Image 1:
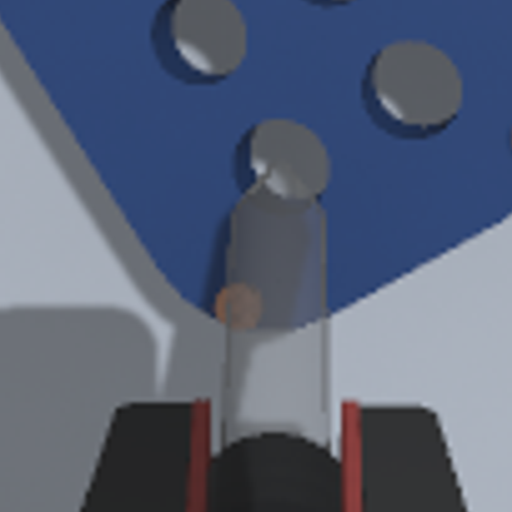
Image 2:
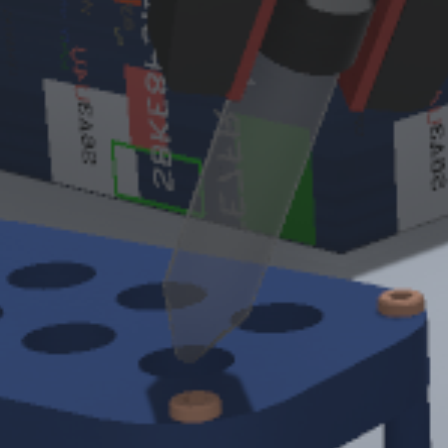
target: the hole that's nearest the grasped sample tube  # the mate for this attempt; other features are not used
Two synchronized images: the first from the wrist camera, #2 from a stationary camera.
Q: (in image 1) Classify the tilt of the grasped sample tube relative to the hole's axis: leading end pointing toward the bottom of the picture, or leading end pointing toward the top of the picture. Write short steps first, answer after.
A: Leading end at [278, 169]
30 mm back along its center line: [276, 391]
If it were straight, that would be at [199, 246]
The difference has a component of 154.4 px toward the bottom of the picture
At about 11.43 px/mm, that's 154.4 / 11.43 = 13.5 mm
Its tail end leans asin(13.5 / 30) = 27° that way, so its leading end points toward the top of the picture
Final answer: Up
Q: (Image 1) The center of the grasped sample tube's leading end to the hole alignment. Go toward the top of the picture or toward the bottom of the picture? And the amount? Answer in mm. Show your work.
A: Leading end at [278, 169], hole at [280, 167]
Gap along the axis ≈ 0.7 mm
Pushed straight in, it lands at [280, 168]
Its miss has a component of 0.6 px toward the bottom of the picture
Scale that way ≈ 9.87 px/mm
Offset = 0.6 / 9.87 = 0.1 mm
Final answer: 0.1 mm up
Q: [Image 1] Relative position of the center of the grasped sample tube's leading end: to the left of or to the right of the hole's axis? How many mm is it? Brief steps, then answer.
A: Leading end at [278, 169], hole at [280, 167]
Gap along the axis ≈ 0.7 mm
Pushed straight in, it lands at [280, 168]
Its miss has a component of 0.4 px left
Scale that way ≈ 9.98 px/mm
Offset = 0.4 / 9.98 = 0.0 mm
Final answer: 0.0 mm
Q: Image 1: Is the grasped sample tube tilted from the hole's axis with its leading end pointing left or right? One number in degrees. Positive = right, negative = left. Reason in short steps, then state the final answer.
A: Leading end at [278, 169]
30 mm back along its center line: [276, 391]
If it were straight, that would be at [199, 246]
The difference has a component of 66.2 px right
At about 11.79 px/mm, that's 66.2 / 11.79 = 5.6 mm
Its tail end leans asin(5.6 / 30) = 11° that way, so its leading end points left
Final answer: -11
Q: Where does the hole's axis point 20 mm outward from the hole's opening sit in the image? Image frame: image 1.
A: [231, 214]
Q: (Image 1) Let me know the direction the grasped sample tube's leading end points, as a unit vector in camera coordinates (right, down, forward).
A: [0.02, -0.64, 0.76]
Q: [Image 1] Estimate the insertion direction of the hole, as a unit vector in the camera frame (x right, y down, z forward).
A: [0.23, -0.23, 0.95]
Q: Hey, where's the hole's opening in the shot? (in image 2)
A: [186, 361]
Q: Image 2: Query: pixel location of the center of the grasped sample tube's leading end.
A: [185, 355]
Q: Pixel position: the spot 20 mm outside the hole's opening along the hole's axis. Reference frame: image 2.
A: [171, 165]
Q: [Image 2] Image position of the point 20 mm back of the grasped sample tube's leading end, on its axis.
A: [241, 201]
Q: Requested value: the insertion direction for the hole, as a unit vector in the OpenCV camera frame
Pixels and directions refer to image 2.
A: [0.03, 0.92, 0.40]
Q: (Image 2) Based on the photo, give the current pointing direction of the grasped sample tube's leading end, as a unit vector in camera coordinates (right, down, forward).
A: [-0.33, 0.68, 0.66]
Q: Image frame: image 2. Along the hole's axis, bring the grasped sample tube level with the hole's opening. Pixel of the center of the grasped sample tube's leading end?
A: [186, 361]
